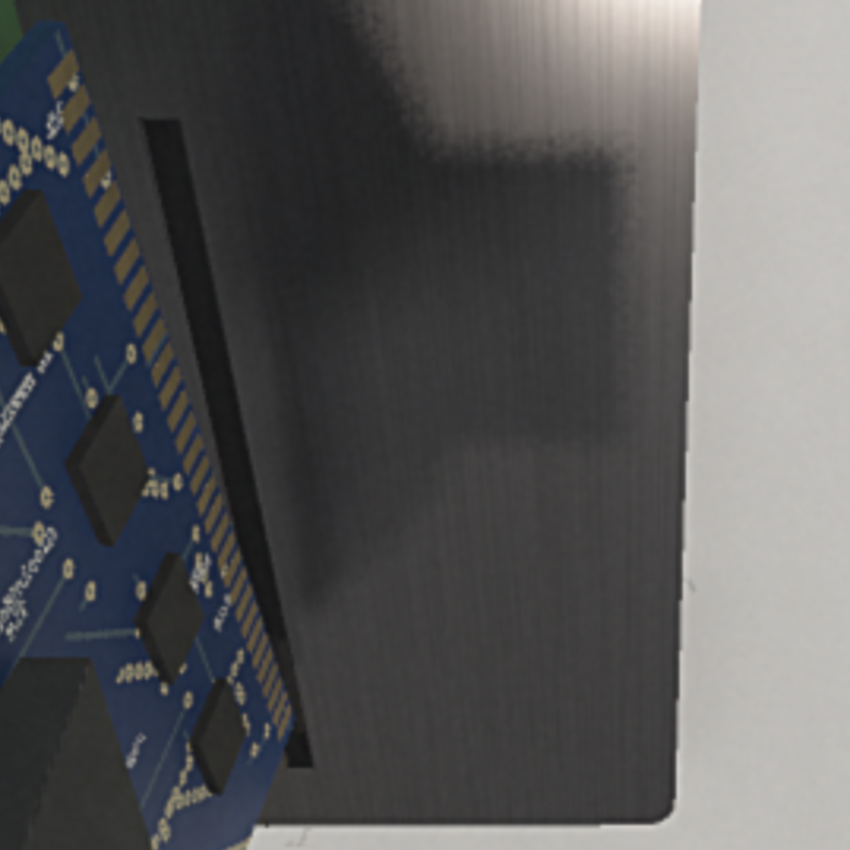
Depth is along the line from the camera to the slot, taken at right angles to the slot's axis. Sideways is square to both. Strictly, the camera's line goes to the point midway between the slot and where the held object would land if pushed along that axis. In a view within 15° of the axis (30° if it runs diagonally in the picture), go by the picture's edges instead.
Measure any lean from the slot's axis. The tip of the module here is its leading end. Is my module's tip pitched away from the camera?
No.

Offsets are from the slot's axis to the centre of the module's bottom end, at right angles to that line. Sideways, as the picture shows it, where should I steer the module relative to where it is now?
Further right

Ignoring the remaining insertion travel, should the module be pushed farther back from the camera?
Yes.
